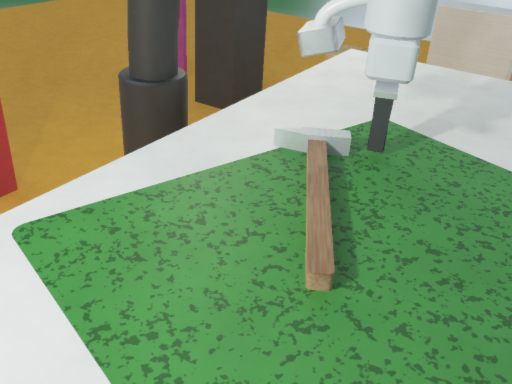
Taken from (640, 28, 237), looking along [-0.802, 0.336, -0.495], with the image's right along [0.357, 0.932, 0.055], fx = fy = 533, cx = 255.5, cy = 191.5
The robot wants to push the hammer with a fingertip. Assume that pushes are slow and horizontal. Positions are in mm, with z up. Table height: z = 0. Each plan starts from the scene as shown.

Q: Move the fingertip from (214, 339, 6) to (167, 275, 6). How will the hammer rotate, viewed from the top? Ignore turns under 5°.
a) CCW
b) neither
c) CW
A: a

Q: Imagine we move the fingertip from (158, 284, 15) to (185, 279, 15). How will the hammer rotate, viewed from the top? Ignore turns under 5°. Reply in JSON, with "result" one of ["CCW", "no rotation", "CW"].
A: {"result": "no rotation"}

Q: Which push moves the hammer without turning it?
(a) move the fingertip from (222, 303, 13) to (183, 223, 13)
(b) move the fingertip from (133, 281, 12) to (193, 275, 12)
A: (b)
